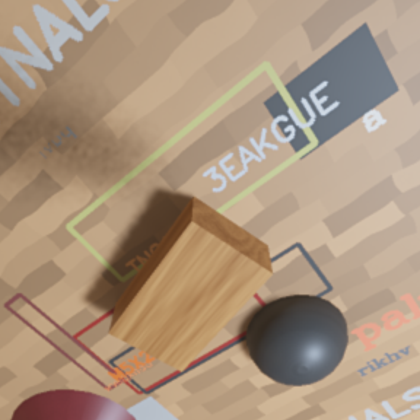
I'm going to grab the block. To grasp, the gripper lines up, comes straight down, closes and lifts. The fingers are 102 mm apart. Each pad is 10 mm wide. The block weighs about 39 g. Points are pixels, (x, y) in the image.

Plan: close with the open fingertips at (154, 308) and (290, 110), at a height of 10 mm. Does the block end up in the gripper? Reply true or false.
false
